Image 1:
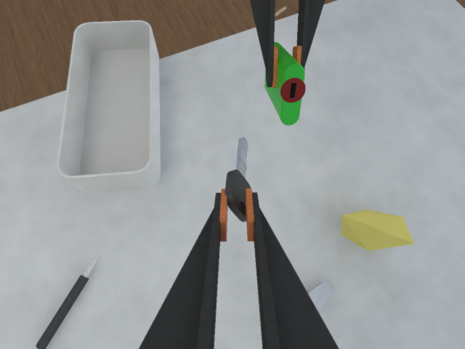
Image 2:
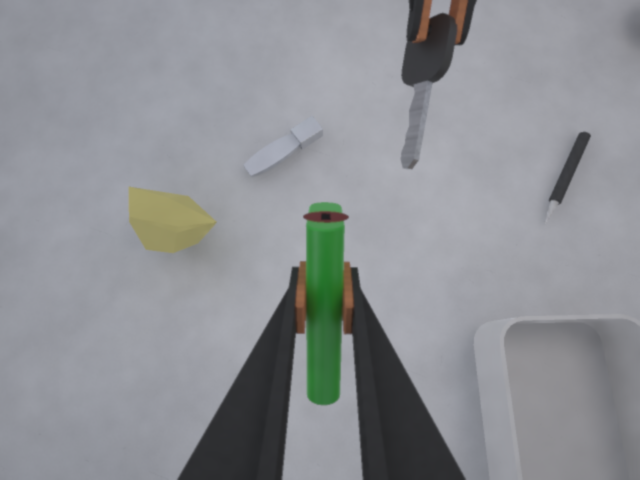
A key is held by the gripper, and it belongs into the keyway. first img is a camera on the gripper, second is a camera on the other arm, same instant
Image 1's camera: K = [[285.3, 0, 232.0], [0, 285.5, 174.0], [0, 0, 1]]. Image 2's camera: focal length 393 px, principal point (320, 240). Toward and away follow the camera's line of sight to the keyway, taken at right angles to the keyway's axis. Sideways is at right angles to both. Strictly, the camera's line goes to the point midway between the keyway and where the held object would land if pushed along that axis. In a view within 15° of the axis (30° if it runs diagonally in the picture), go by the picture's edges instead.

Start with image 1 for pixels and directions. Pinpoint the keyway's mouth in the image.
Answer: (292, 90)
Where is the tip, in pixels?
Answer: (243, 139)
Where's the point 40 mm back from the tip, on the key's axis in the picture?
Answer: (239, 200)
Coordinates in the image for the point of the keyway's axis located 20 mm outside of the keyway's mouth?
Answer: (303, 105)
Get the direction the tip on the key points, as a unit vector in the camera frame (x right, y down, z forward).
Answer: [0.07, -0.75, 0.66]
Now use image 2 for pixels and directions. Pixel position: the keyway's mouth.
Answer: (325, 216)
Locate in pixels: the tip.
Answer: (407, 169)
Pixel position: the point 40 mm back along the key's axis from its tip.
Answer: (429, 43)
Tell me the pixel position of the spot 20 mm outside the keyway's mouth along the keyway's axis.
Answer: (326, 144)
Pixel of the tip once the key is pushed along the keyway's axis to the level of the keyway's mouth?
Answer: (404, 202)
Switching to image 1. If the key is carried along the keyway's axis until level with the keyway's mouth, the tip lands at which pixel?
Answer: (241, 129)
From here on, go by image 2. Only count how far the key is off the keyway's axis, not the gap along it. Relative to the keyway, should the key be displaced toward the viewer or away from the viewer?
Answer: Toward the viewer
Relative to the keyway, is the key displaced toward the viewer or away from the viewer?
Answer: Away from the viewer
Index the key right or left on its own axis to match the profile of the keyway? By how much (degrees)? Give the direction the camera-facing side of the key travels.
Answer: left, 28 degrees
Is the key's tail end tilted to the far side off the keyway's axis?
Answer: yes
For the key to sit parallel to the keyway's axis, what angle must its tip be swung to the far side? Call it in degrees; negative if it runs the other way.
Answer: 14
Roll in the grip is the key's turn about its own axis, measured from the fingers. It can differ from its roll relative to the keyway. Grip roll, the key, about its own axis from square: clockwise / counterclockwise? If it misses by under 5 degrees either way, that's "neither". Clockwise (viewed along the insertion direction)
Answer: counterclockwise
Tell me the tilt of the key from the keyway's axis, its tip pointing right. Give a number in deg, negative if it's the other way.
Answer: -7
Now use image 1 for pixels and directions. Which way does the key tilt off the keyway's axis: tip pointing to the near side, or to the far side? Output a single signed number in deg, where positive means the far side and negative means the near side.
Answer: -8
